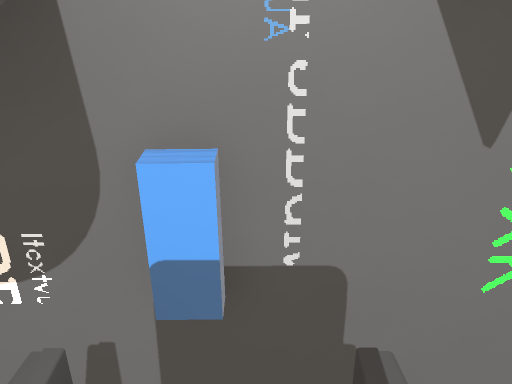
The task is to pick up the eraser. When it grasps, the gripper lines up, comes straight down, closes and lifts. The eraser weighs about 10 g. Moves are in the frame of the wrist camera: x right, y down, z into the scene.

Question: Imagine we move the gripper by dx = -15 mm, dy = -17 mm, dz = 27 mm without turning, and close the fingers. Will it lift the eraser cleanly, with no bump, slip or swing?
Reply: Yes.
